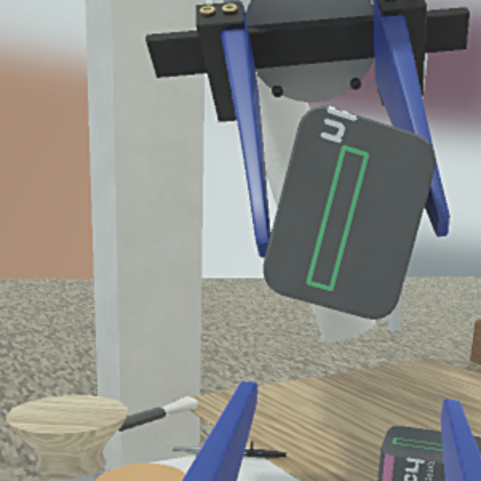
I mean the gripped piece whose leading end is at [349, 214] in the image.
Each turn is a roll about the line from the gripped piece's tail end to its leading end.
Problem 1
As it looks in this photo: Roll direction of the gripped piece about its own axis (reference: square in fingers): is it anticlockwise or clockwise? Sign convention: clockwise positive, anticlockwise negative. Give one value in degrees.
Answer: 23

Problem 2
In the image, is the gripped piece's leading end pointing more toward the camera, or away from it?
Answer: toward

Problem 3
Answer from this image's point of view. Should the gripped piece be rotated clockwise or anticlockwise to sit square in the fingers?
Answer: anticlockwise
